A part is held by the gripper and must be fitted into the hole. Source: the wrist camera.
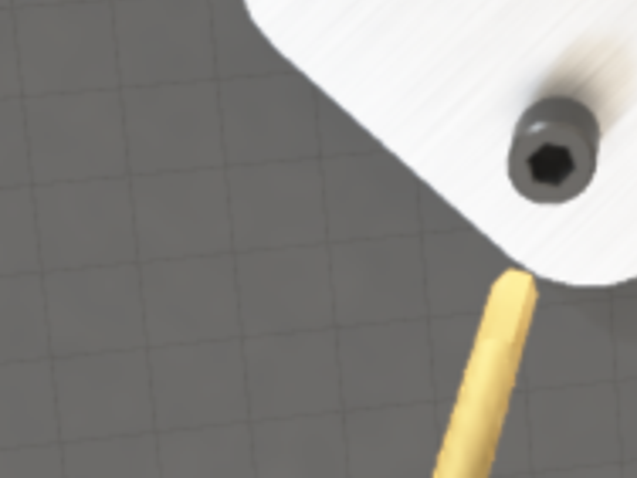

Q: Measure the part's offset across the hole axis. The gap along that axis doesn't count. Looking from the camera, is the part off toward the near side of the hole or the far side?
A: Far side
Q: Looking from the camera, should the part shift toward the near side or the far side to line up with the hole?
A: Near side
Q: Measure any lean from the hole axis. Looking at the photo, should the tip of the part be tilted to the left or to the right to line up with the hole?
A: To the left.
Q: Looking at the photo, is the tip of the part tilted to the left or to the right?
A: To the right.
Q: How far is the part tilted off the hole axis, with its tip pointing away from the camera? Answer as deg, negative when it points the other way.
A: 0.1
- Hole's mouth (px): (551, 165)
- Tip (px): (515, 288)
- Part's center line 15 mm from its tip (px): (483, 400)
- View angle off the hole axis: 27.7 degrees
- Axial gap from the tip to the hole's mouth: 18.9 mm
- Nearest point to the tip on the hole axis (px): (529, 280)
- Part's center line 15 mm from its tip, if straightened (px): (492, 402)
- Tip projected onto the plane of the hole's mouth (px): (539, 172)
